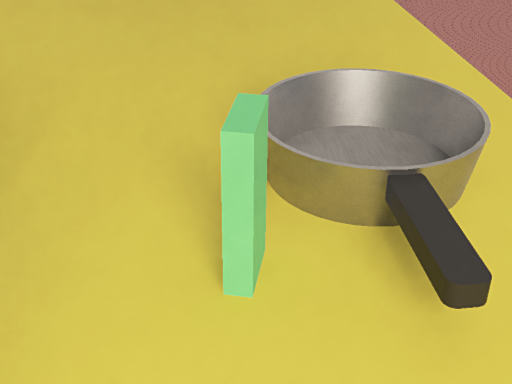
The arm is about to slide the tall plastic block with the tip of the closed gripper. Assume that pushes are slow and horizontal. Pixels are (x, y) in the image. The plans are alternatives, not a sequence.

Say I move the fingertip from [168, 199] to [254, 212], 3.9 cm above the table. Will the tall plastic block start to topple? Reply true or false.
true

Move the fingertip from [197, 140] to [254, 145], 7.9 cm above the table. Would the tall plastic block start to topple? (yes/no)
yes
